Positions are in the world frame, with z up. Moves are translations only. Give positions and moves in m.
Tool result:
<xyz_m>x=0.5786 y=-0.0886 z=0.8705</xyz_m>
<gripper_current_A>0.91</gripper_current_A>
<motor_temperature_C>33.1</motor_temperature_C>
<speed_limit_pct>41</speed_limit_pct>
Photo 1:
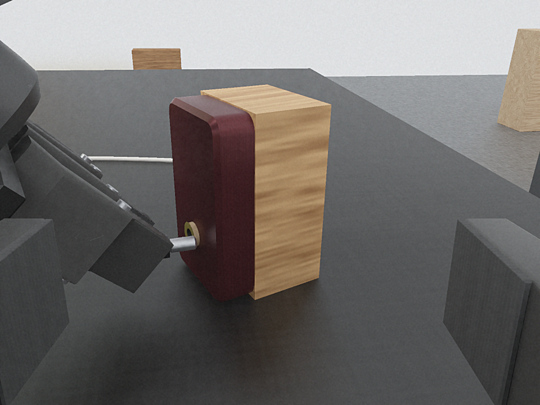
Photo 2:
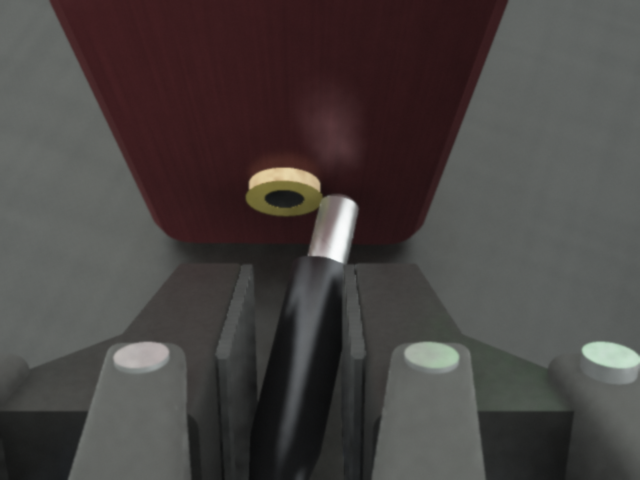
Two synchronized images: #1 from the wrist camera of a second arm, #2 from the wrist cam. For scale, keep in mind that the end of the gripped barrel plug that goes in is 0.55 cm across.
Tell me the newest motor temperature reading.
33.1 C
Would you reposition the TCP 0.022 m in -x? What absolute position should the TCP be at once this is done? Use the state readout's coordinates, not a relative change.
x=0.5566 y=-0.0886 z=0.8705
